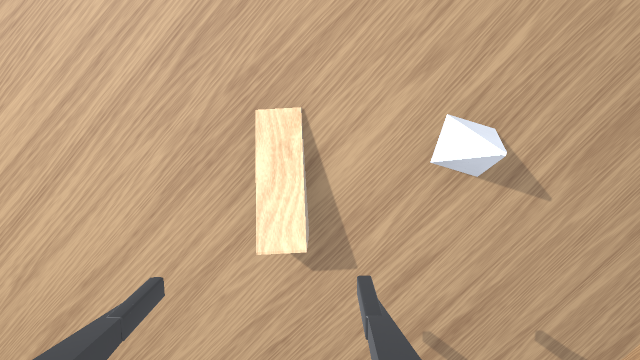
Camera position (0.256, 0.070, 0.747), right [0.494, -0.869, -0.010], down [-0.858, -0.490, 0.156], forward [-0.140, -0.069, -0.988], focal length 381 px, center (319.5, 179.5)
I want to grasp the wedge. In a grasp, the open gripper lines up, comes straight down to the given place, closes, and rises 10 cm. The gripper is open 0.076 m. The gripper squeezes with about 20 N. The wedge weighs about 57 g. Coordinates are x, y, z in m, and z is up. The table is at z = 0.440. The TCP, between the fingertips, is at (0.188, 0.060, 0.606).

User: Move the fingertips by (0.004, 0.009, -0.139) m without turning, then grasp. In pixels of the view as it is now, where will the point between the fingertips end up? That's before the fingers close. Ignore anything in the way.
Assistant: (282, 195)

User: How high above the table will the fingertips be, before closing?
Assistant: 0.027 m

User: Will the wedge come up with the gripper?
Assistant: Yes.

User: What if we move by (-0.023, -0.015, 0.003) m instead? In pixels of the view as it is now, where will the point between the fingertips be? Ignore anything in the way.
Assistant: (264, 353)
